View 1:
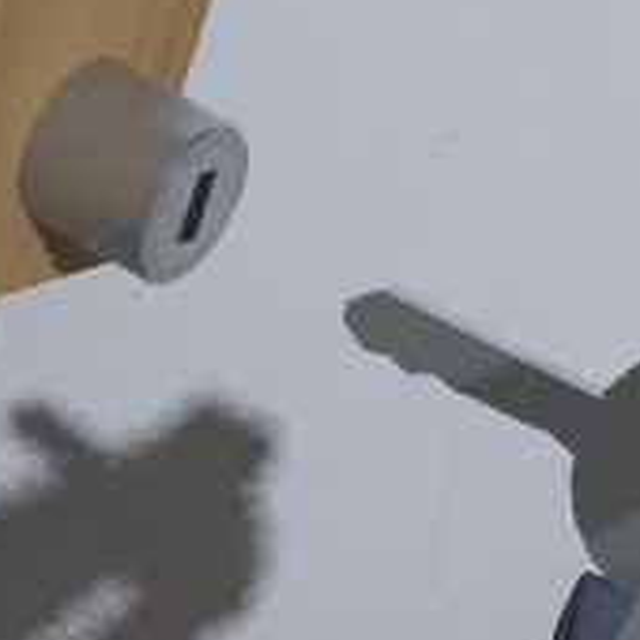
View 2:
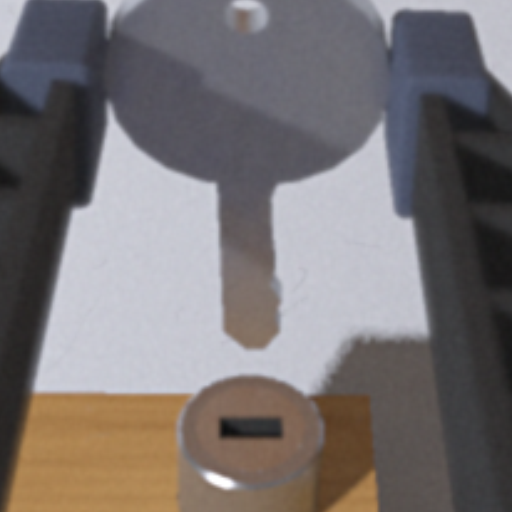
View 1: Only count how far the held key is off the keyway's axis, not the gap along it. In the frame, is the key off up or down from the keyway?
down

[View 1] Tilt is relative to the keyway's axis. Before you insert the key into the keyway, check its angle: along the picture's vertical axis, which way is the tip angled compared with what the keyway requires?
Down

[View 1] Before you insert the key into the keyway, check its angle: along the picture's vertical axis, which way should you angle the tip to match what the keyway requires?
Up

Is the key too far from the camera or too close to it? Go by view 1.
Too close to the camera, by 2.8 mm.

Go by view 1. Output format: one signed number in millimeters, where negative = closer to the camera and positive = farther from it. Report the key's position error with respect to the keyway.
-2.8

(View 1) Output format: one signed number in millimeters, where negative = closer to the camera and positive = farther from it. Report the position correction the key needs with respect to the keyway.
2.8
